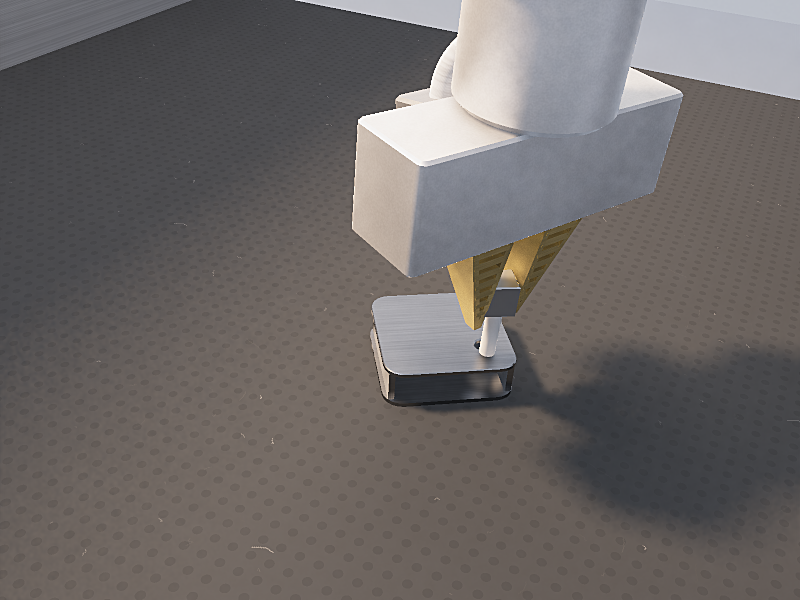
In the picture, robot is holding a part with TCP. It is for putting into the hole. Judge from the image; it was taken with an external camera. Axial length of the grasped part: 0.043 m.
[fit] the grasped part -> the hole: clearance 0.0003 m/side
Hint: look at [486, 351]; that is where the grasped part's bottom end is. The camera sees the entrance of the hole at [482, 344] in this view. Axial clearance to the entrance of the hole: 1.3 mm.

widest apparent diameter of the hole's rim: 17 px
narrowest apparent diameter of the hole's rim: 10 px
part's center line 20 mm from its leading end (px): [493, 318]
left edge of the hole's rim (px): [474, 343]
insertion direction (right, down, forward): [-0.05, 0.82, 0.58]
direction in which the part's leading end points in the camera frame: [-0.08, 0.80, 0.60]
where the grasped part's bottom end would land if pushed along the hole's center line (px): [486, 353]
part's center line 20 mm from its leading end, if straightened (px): [491, 317]
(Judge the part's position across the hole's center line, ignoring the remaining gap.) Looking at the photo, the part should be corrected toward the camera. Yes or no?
No
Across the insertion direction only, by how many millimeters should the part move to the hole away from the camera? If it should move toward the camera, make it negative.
+6.7 mm
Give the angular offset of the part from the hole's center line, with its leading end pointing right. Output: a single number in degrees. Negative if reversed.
-2.1
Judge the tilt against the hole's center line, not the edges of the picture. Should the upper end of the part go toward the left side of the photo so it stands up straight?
Yes
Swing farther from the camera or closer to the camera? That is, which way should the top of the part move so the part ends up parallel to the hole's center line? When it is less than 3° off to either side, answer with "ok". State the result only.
ok
